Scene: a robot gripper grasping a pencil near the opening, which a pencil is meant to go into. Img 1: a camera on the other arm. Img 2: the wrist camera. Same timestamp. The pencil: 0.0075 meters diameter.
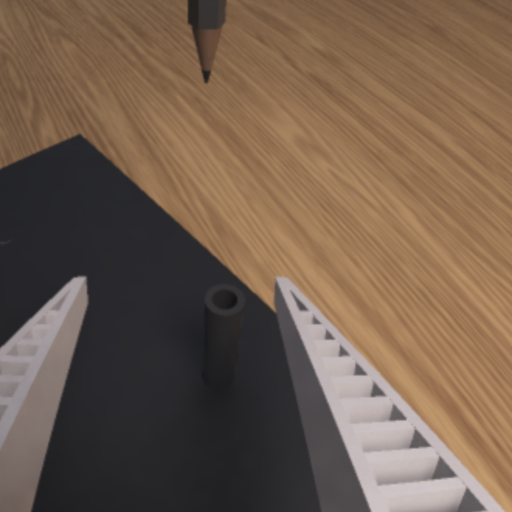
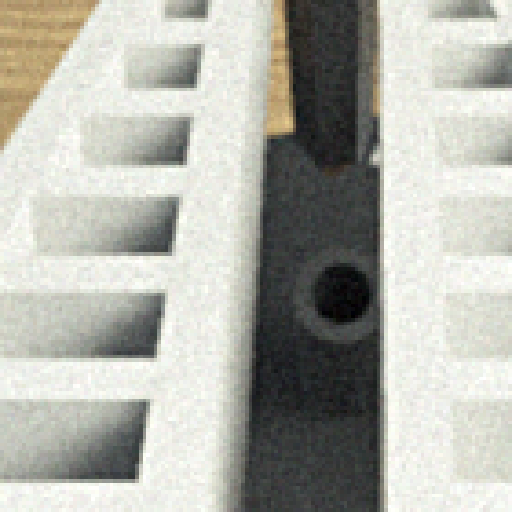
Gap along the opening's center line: 77.0 mm
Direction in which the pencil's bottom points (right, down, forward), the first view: [0.01, 0.66, 0.75]
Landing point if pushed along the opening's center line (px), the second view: (341,359)
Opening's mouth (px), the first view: (224,299)
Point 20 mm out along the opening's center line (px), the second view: (340,251)
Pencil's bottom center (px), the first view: (206,82)
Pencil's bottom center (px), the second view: (334,175)
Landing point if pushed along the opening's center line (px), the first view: (200,308)
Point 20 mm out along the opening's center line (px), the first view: (228,255)
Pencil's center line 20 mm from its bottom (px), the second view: (333,112)
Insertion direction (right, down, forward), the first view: [0.00, 0.67, 0.74]
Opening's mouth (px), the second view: (341,293)

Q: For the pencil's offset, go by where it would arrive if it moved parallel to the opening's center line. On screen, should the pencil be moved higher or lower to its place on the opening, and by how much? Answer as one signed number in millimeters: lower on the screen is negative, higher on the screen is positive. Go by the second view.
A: +8.4 mm
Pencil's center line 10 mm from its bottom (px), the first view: (206,40)

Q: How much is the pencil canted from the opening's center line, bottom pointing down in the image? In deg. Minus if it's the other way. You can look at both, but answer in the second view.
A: -1
